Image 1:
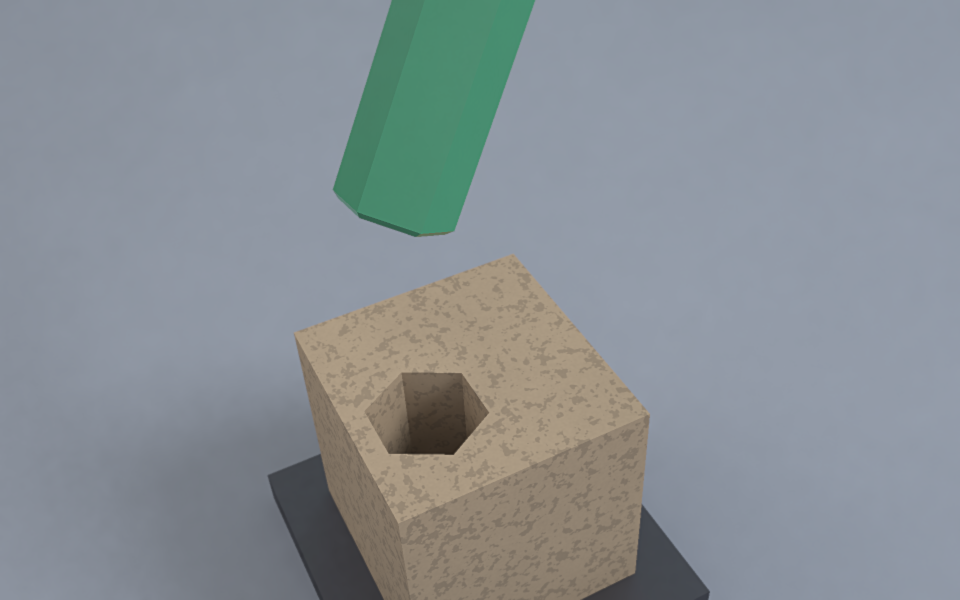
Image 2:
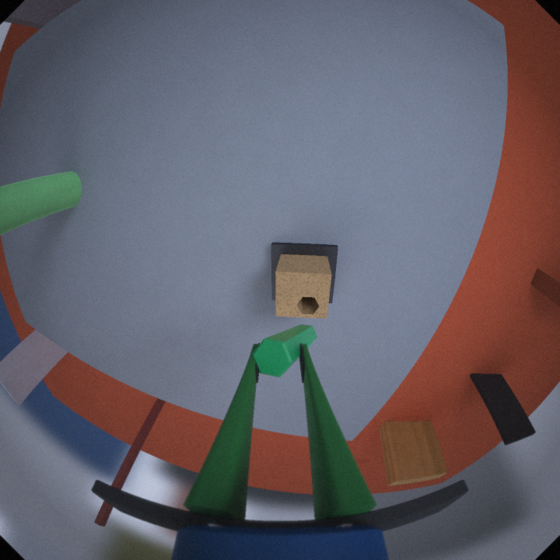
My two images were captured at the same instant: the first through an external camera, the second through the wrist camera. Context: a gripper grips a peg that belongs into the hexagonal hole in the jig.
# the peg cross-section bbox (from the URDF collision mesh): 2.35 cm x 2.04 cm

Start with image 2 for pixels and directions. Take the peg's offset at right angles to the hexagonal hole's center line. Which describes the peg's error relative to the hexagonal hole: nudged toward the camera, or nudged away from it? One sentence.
It's nudged away from the camera.
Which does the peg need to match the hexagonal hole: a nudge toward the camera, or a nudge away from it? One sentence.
It needs a nudge toward the camera.
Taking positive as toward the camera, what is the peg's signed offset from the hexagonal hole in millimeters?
-1.6 mm
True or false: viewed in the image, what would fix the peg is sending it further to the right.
True
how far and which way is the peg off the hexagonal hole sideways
1.7 mm left
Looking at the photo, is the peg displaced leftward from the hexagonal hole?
Yes
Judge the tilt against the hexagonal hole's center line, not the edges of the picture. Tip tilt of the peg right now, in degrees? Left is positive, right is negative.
-9.4°
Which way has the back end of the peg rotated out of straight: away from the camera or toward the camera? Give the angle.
Toward the camera, 31.4°
